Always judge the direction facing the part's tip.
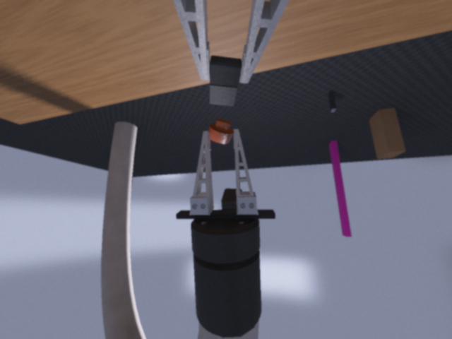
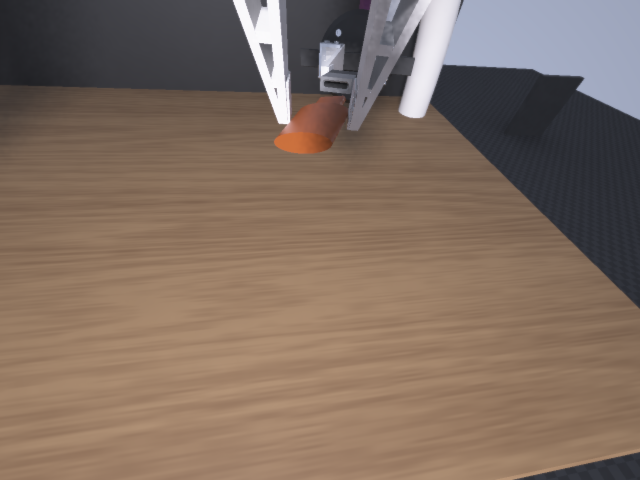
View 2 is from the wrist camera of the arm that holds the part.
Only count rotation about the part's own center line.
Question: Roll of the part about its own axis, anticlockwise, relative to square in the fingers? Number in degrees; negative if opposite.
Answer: -14
